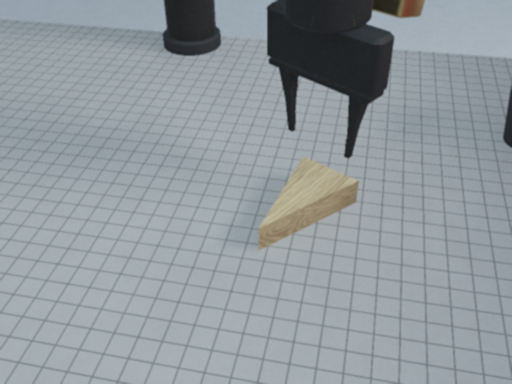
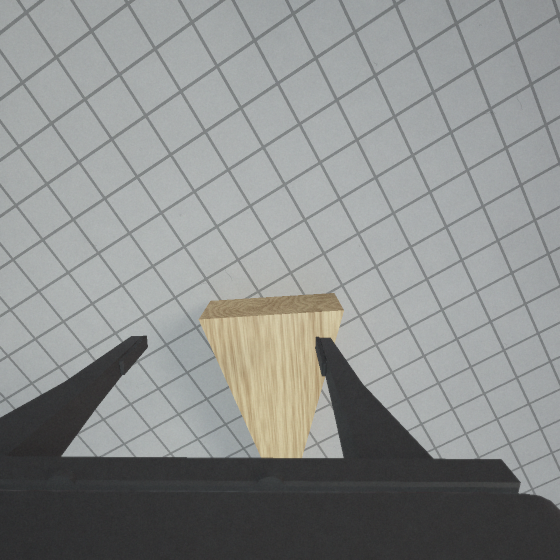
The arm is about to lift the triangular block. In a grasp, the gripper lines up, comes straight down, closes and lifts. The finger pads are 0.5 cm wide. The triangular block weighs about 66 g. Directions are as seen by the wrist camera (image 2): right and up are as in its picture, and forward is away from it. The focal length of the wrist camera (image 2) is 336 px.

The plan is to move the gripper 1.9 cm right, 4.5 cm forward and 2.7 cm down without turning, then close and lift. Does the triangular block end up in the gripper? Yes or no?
Yes

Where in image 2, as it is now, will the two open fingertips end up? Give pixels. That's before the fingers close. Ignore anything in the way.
(217, 377) and (342, 378)

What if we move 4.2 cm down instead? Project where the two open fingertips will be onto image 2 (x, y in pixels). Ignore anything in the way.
(147, 447) and (315, 448)

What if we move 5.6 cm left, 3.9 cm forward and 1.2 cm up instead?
(68, 304) and (197, 305)
